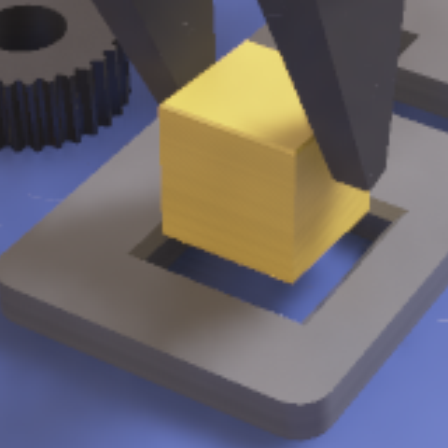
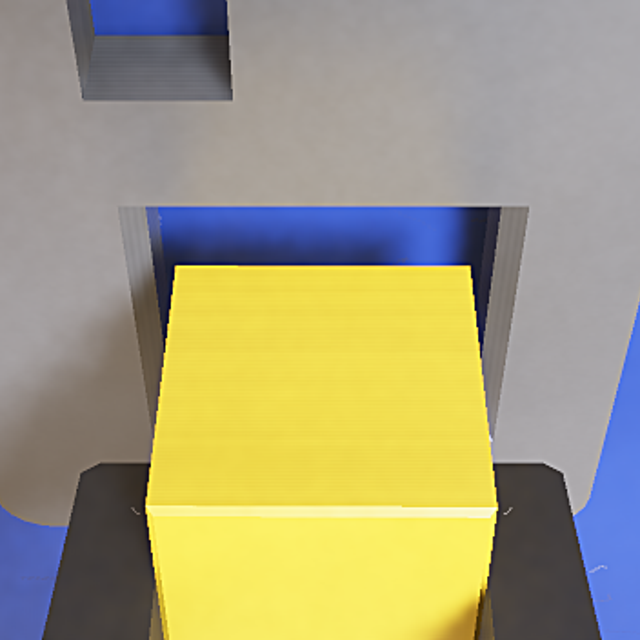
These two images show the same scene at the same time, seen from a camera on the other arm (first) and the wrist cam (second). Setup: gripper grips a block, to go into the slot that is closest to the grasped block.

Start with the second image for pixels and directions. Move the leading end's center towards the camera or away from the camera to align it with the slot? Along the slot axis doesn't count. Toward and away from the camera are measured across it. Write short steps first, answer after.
The second image: leading end at (322, 360), slot at (323, 334)
The first image: leading end at (267, 224), slot at (270, 232)
Let g be the gap along the axis, d the offset away from the second image's camera, and s the offset to the right in the second image
s ≈ 0.0 mm
In the second image it looks 2.0 mm out along the axis: 0.79 g + 0.62 d = 2.0
In the first image it looks 1.2 mm out along the axis: 0.77 g - 0.53 d - 0.34 s = 1.2
Solving: g = 2.0 mm, d = 0.7 mm
So: towards

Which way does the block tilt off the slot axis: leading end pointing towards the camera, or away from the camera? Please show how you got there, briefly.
If it were straight, the block would be seen about 53° from end-on
It's seen about 48° from end-on
Its back end leans 53 - 48 = 5° towards the camera, so its leading end points away from the camera
So: away

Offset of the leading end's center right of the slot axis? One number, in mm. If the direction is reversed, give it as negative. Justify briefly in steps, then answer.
Leading end at (322, 360), slot at (323, 334)
Gap along the axis ≈ 2.0 mm
Pushed straight in, it lands at (322, 340)
Its miss has a component of 0.6 px left
Scale that way ≈ 12.2 px/mm
Offset = 0.6 / 12.2 = 0.0 mm
So: 0.0

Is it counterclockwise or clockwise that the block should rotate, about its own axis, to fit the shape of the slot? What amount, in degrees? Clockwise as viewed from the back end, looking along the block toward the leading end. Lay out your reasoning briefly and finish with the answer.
Across its leading end, its midline runs from (191, 359) to (454, 360)
Matched to the slot, that would run from (191, 359) to (454, 360)
So it's rolled about 0°
So: 0°
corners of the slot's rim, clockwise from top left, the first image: (143, 251), (243, 157), (392, 212), (300, 314)
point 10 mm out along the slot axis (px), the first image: (269, 178)
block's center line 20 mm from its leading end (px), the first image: (269, 108)
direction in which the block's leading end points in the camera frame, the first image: [-0.07, 0.77, 0.64]
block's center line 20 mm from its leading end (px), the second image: (321, 577)
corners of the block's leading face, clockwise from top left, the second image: (183, 265), (462, 266), (446, 443), (199, 442)
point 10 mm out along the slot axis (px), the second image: (323, 438)
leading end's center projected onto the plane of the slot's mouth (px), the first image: (267, 234)
